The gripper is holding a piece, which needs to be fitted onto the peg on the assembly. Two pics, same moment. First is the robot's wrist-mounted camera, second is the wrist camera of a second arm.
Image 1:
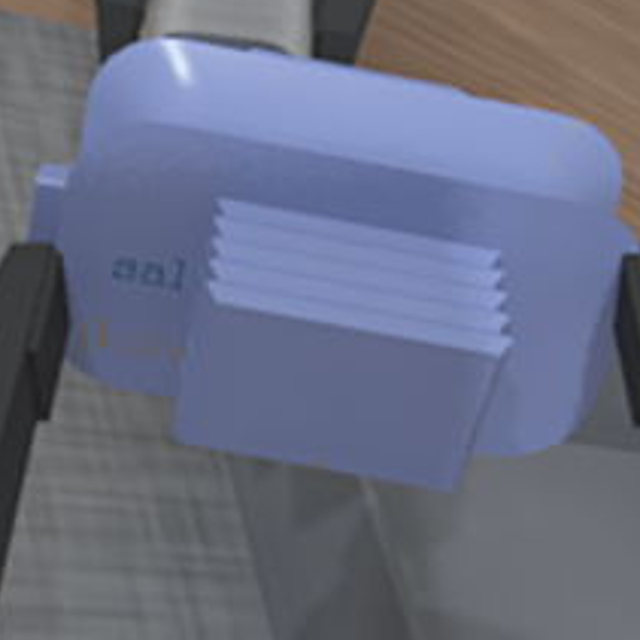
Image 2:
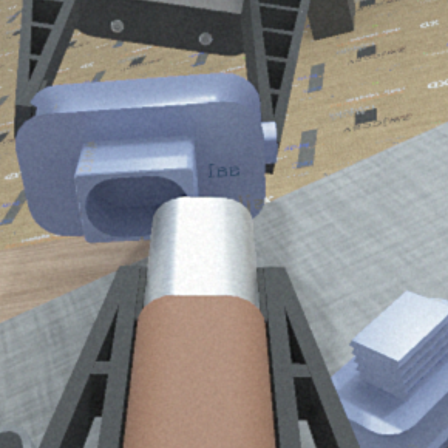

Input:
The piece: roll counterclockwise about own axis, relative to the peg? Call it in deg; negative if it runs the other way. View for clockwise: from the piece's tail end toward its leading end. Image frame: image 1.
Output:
-4.2
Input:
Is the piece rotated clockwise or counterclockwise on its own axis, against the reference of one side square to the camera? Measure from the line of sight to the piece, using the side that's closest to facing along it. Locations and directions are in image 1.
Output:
clockwise
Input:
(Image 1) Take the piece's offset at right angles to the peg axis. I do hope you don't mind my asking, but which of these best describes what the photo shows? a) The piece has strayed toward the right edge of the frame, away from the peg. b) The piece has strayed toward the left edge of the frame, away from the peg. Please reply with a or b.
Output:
a
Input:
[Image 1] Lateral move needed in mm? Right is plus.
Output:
-14.0 mm
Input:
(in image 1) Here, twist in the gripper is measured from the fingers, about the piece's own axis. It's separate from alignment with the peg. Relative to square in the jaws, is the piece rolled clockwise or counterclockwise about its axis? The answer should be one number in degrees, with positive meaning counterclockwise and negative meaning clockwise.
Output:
-13.1
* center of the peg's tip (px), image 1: [221, 85]
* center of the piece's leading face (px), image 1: [339, 134]
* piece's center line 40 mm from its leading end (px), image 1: [337, 362]
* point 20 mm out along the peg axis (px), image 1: [208, 181]
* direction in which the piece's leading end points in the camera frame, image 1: [0.06, -0.59, 0.81]
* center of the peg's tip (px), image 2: [202, 225]
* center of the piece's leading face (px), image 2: [137, 207]
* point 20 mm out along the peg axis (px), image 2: [203, 177]
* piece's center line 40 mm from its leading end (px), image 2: [148, 124]
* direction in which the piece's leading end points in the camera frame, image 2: [-0.05, 0.57, -0.82]
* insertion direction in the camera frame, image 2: [-0.05, 0.57, -0.82]
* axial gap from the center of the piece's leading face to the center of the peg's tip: 7.1 mm
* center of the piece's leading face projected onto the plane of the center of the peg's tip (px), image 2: [134, 225]
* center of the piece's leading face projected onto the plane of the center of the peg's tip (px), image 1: [340, 101]
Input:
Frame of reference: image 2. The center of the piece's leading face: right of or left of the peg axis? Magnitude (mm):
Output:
left, 14.0 mm
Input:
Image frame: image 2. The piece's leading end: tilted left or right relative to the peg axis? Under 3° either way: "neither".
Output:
neither
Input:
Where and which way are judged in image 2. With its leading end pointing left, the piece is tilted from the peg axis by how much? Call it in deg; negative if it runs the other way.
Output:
0.0
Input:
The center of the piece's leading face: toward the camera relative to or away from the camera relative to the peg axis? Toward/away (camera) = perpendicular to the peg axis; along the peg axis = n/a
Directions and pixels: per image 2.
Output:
away
